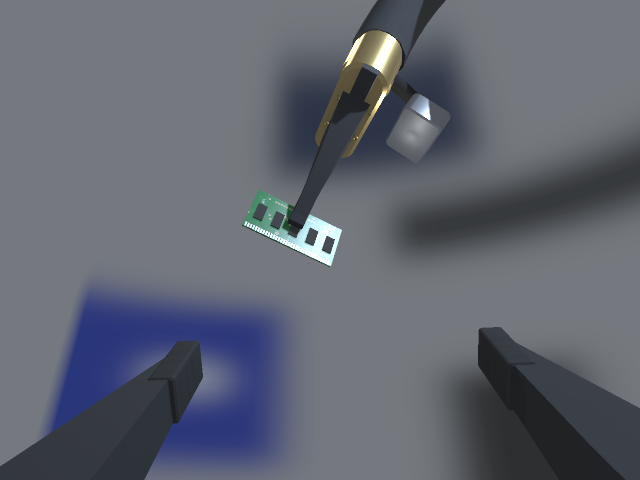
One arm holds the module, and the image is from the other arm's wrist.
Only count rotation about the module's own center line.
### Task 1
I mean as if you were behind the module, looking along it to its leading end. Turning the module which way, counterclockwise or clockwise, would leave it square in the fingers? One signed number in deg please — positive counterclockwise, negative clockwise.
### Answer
-5
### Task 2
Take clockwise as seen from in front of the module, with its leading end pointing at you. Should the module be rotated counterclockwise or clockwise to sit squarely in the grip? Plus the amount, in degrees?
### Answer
Counterclockwise, 5 degrees
